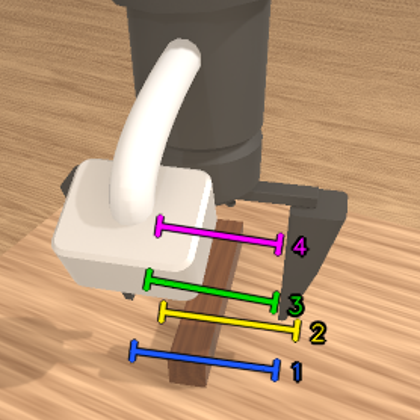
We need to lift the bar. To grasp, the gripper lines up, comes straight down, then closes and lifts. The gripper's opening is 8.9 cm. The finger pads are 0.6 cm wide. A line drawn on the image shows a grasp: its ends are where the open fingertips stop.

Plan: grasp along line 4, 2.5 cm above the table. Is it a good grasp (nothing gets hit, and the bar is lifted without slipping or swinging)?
No
